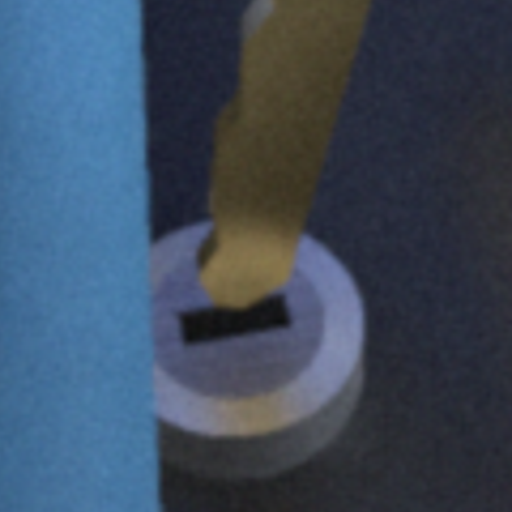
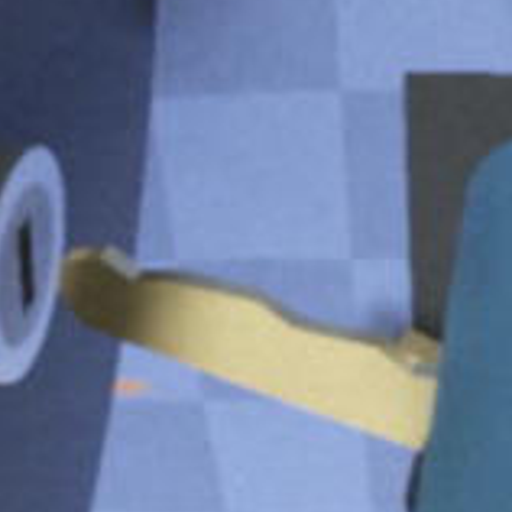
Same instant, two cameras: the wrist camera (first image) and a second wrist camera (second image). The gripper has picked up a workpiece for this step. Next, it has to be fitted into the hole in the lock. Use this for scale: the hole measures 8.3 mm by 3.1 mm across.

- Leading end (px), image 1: [228, 291]
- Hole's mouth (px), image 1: [234, 320]
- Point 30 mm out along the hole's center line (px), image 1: [227, 2]
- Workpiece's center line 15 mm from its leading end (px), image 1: [266, 150]
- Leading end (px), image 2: [64, 268]
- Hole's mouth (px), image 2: [25, 265]
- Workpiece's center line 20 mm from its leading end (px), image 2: [292, 352]
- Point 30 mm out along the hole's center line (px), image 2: [386, 316]
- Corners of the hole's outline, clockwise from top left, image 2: [30, 211], [35, 297], [22, 318], [16, 231]
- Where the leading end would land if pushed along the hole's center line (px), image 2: [23, 263]
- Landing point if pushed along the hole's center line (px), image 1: [229, 325]
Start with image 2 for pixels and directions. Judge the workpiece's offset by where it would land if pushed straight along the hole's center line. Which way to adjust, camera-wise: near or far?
Far.
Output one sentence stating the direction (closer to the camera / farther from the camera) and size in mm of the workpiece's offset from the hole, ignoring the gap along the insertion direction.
The workpiece is 1 mm closer to the camera.
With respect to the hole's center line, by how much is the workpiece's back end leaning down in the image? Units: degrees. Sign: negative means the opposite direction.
12
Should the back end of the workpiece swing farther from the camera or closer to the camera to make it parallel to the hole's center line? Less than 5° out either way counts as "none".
none
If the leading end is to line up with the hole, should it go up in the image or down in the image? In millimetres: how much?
0 mm
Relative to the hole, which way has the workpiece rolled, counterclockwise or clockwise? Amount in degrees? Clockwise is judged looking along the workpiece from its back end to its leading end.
7° clockwise
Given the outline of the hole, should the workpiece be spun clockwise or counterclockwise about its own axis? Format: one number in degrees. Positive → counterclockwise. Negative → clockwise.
7
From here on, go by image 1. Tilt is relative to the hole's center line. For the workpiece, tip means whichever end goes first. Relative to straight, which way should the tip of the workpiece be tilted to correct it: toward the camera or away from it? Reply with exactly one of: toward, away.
toward
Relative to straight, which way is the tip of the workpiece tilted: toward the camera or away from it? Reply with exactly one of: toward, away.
away
